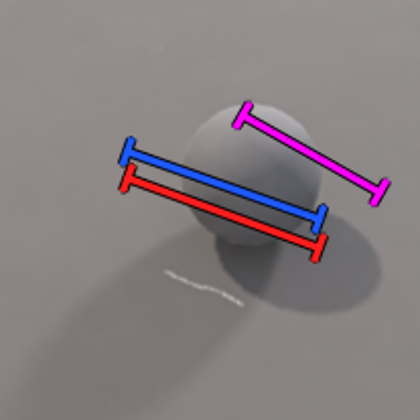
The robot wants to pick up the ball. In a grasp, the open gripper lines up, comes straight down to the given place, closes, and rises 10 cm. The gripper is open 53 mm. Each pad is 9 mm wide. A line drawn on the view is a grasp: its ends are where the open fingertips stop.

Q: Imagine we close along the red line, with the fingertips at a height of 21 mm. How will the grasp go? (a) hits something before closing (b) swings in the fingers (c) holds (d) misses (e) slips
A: e
